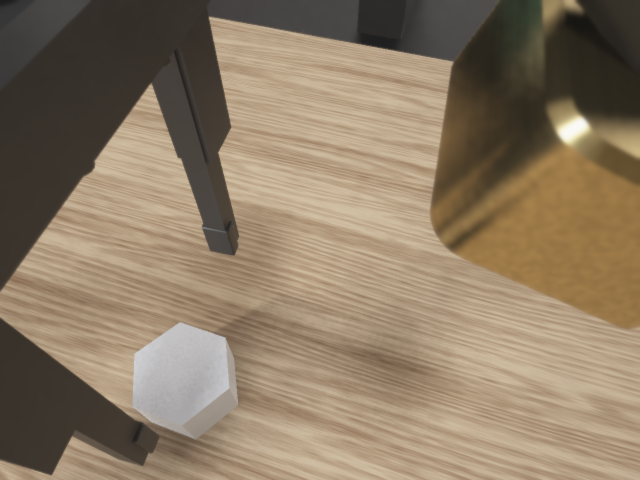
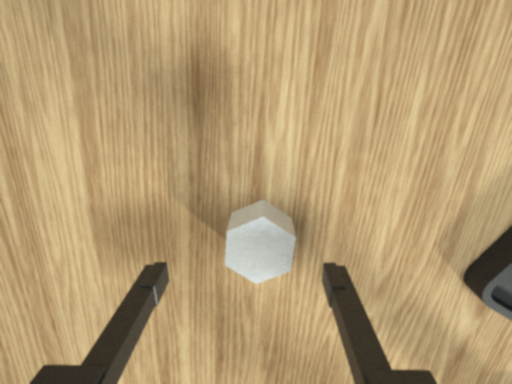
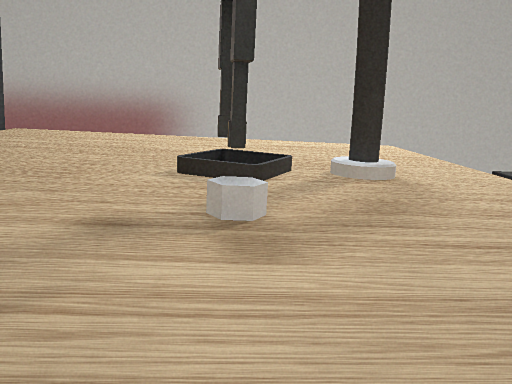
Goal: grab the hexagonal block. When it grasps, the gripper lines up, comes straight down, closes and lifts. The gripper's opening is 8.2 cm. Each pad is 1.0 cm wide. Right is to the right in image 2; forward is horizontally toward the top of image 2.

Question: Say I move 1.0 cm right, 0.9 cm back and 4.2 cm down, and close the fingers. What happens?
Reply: It's held firmly, and lifts cleanly.

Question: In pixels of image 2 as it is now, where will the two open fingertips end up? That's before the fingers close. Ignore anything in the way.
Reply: (204, 244) and (324, 244)
